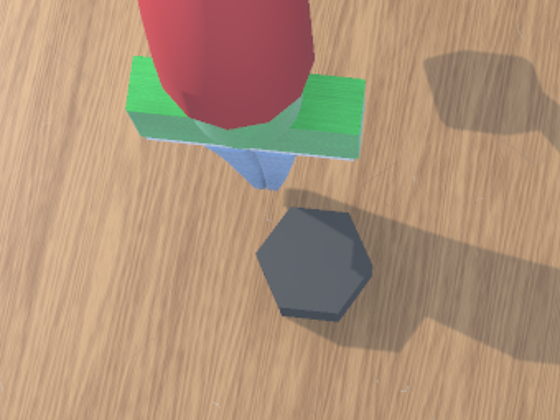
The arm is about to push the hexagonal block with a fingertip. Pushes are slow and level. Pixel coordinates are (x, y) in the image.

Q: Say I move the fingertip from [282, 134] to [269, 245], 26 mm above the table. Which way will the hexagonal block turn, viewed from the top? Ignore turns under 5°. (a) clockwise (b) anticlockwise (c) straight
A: b
